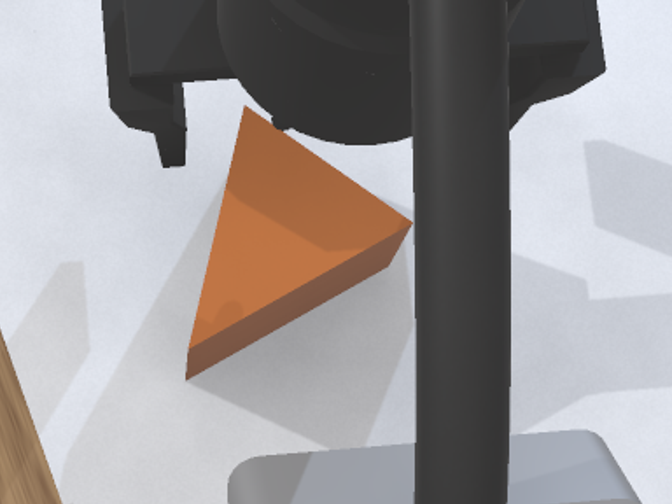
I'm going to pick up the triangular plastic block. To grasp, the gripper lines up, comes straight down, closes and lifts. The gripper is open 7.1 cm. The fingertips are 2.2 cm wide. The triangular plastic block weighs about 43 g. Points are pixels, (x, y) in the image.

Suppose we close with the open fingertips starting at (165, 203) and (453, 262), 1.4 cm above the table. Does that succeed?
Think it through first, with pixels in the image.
Way in: clear.
The fingers overlap it by 2.3 cm from their tips.
Width at the pads: 4.3 cm
Once gripped, the pads press on it head-on.
Weight: about 43 g
Center of mass: (275, 247), 1.0 cm horizontally from the middle of where it's gripped
The pads can hold that.
Answer: Yes
